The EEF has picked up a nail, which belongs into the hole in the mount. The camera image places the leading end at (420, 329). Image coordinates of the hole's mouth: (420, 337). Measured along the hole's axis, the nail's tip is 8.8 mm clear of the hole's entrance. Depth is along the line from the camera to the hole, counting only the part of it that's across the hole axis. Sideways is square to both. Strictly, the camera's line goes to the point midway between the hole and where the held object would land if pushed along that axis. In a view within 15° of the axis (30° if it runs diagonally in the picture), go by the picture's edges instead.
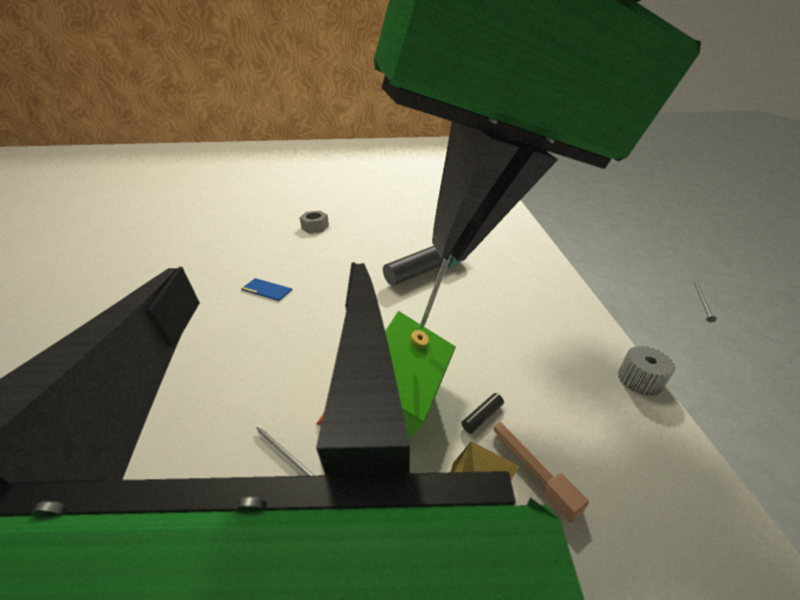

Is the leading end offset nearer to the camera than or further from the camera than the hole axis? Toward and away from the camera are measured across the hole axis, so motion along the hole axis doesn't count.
Nearer
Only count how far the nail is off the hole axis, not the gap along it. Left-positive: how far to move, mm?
-2.8 mm
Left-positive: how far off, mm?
2.8 mm
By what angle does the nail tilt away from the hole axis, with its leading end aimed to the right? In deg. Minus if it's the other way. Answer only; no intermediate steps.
12.7
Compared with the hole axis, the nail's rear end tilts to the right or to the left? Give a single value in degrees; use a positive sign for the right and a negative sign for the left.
-12.7
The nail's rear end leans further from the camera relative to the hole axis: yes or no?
Yes
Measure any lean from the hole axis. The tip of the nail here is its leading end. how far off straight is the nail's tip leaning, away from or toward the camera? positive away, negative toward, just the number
-13.5°
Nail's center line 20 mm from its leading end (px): (430, 303)
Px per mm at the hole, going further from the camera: 1.1
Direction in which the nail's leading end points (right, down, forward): [-0.28, 0.85, 0.45]
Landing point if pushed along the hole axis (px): (415, 337)
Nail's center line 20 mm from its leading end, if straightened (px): (434, 310)
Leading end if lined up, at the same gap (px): (426, 329)
